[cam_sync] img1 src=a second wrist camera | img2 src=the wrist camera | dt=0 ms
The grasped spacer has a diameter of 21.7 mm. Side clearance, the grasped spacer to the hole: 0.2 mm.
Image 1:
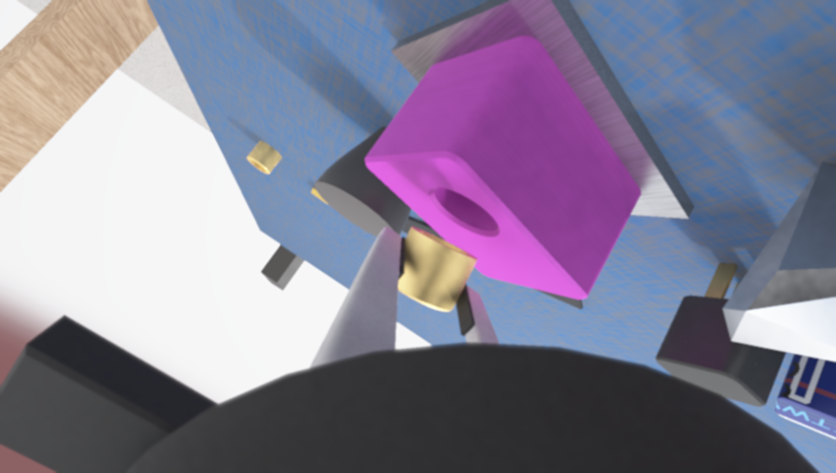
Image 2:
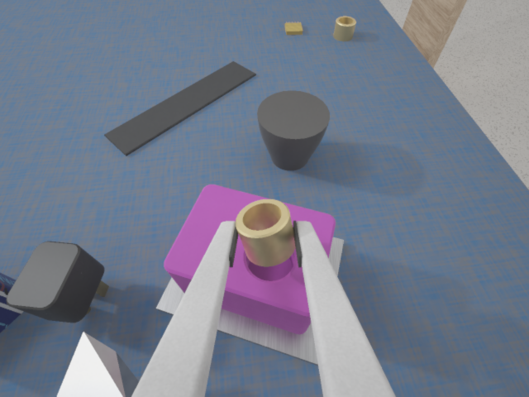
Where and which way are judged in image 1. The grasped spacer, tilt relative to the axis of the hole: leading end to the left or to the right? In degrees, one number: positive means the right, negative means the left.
-6

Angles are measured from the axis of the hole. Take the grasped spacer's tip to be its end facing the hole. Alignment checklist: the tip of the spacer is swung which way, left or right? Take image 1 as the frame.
left

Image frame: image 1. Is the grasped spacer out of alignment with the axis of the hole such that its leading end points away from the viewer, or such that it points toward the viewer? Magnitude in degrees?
Toward, 20°
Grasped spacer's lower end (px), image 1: (444, 242)
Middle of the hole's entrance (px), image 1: (463, 212)
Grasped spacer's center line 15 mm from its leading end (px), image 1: (422, 288)
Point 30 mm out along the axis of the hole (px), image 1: (410, 296)
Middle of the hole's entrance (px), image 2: (270, 255)
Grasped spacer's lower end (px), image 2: (270, 245)
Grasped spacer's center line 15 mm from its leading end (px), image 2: (263, 220)
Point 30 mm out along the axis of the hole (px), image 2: (270, 223)
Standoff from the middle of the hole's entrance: 11 mm
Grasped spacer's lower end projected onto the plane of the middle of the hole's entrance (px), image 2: (270, 256)
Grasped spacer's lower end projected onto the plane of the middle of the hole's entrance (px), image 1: (463, 213)
